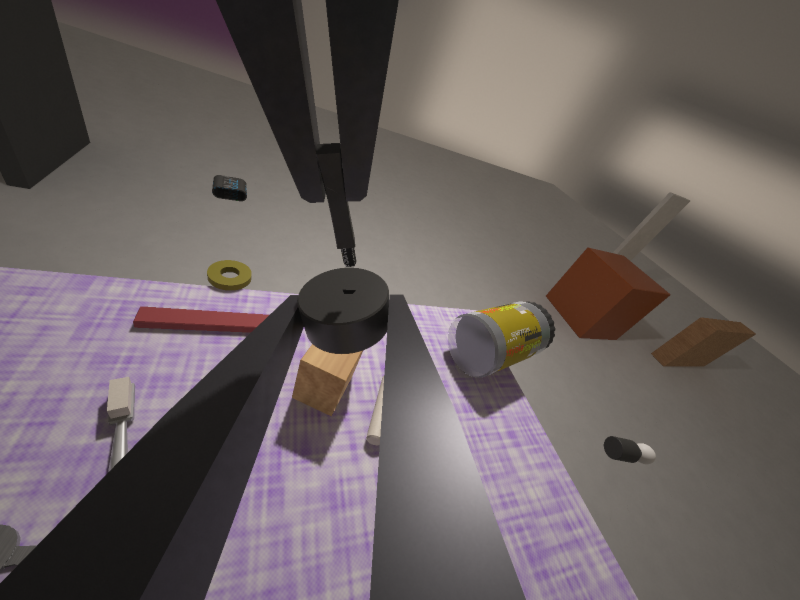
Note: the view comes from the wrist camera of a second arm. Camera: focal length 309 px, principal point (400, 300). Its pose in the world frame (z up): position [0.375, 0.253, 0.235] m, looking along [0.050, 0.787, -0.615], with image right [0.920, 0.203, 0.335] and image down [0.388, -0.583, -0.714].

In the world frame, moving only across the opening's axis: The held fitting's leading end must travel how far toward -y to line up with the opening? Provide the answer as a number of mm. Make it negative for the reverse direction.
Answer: 0.0

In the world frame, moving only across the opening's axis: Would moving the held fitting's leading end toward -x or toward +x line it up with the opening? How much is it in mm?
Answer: 1.9 mm -x

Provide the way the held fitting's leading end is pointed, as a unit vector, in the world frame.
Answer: [0.28, 0.27, -0.92]

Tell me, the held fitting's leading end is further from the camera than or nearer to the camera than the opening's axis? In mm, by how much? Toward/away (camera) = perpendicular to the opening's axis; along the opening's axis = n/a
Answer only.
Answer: 0.8 mm nearer

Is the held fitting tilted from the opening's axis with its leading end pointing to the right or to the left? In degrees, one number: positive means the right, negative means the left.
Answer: 2

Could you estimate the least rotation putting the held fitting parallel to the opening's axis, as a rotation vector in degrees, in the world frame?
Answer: [-12, -3, -4]

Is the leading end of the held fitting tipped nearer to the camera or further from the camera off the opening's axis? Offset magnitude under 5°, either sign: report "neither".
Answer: further

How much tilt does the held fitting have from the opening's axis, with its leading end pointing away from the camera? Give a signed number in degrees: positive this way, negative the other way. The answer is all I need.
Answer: 12

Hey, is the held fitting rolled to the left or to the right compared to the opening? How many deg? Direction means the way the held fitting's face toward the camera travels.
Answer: Can't tell exactly from this view: somewhere between 11° left and 21° right. I'd look again from closer, or from another side.
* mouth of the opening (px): (349, 291)
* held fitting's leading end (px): (350, 264)
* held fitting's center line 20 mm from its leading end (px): (341, 220)
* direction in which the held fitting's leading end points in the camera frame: [0.00, 0.61, 0.80]
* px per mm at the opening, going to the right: 2.6
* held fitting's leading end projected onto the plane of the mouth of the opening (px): (353, 292)
